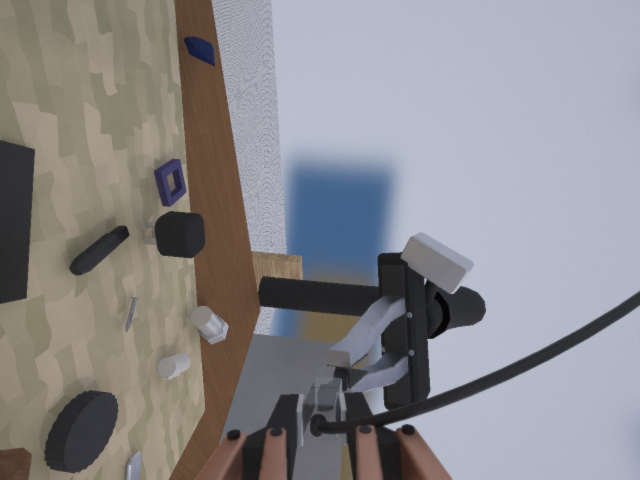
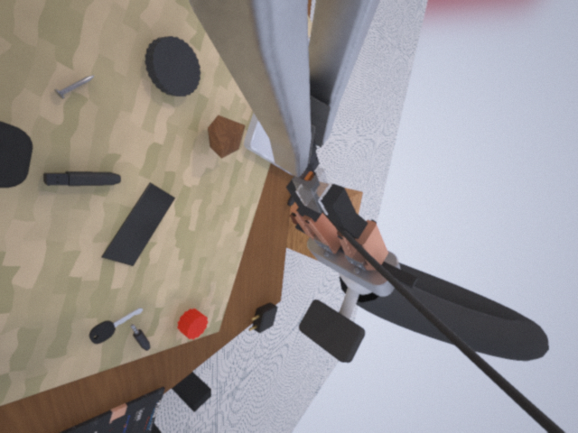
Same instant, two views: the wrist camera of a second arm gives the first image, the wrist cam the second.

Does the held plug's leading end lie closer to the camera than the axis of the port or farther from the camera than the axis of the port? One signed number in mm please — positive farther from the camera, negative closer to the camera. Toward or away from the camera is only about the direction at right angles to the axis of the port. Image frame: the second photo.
-3
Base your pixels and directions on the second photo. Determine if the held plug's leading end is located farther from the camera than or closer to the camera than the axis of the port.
Closer
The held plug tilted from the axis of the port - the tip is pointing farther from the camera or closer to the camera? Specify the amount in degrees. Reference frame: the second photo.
Can't tell exactly from this view: somewhere between 20° closer and 9° farther. I'd look again from closer, or from another side.
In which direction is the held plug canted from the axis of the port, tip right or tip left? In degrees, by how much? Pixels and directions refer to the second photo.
Hard to tell from this view: probably between 18° left and 11° right. A closer look or another angle would help.
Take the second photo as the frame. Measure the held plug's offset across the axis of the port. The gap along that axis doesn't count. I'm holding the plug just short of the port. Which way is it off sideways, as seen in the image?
Right.
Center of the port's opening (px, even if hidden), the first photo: x=328, y=392
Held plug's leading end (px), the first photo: x=339, y=385
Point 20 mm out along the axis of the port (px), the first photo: x=333, y=378
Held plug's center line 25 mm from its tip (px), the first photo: x=343, y=370
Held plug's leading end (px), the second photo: x=311, y=165
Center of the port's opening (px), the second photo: x=308, y=174
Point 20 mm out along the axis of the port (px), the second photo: x=300, y=152
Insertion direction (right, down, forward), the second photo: [0.28, 0.45, 0.85]
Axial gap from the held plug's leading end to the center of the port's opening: 11 mm
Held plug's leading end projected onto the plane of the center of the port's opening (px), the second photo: x=315, y=177
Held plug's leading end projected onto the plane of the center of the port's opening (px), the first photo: x=337, y=393
